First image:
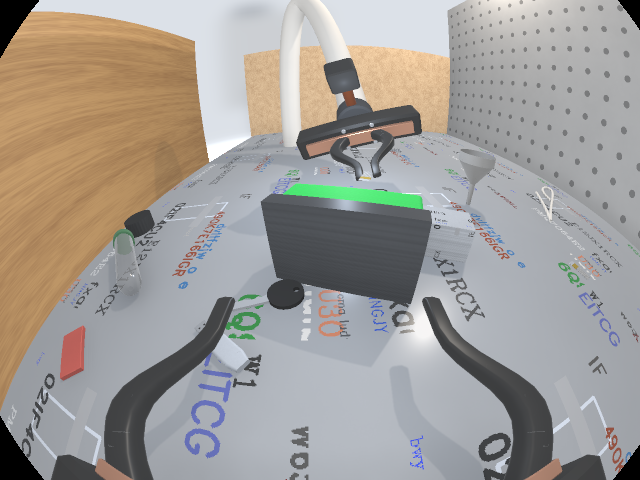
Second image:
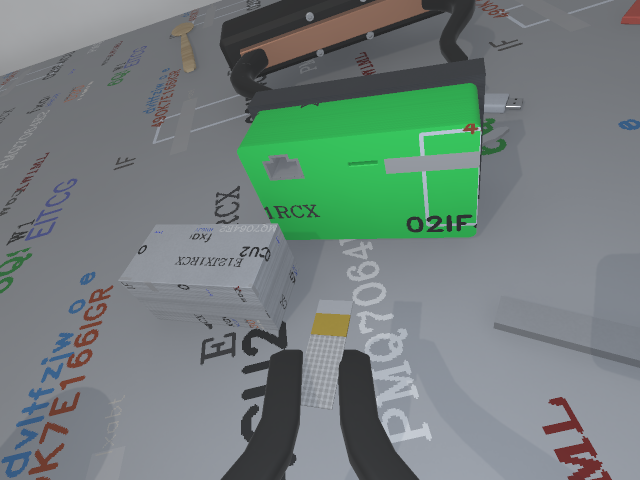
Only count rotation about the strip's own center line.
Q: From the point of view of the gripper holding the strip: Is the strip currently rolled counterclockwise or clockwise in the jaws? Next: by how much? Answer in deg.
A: counterclockwise, 16°
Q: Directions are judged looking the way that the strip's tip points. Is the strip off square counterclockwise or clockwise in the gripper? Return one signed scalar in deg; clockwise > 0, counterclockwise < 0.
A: -16
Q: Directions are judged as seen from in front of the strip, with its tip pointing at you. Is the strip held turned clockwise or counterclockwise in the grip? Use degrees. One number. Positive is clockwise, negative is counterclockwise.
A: 16
